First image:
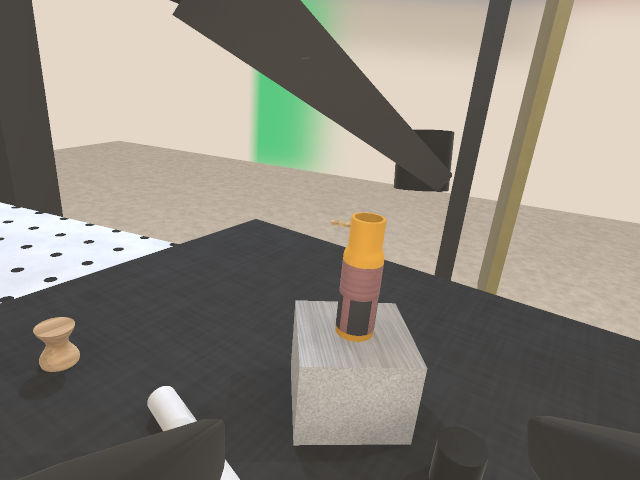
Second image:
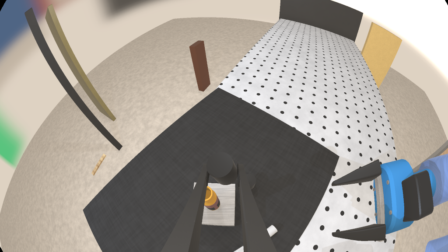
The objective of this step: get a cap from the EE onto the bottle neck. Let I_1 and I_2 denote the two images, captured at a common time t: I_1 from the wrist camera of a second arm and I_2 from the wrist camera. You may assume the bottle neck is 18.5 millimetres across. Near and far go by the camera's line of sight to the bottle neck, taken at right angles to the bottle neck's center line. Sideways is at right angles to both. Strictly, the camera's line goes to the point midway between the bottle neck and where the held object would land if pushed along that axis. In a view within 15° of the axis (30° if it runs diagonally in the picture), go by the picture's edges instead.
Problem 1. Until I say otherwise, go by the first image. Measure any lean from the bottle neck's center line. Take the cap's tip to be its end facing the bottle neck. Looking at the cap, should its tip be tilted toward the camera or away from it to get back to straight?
away
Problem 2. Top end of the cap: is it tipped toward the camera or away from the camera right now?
away
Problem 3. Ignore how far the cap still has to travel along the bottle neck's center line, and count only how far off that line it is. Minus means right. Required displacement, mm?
22.5 mm
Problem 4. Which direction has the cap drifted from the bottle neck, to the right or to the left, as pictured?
It has drifted to the right.
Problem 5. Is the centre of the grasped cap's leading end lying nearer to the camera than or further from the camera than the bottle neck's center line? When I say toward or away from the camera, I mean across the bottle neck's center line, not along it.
Nearer
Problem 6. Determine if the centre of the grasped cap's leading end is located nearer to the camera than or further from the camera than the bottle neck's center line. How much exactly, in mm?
Nearer, 19.7 mm
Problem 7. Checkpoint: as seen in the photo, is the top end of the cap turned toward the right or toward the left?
left
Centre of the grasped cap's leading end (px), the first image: (420, 189)
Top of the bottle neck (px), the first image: (369, 217)
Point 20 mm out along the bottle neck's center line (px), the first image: (374, 180)
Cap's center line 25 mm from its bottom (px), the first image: (425, 132)
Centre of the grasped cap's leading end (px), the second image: (226, 173)
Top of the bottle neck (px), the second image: (204, 193)
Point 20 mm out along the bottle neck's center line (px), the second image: (200, 188)
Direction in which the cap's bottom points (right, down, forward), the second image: [0.24, 0.57, 0.79]
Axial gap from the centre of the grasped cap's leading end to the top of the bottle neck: 22.9 mm
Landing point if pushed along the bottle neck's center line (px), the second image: (227, 180)
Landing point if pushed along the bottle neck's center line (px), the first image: (412, 236)
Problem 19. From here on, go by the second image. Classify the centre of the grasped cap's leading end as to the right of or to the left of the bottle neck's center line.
Right
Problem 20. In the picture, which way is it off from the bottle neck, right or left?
right
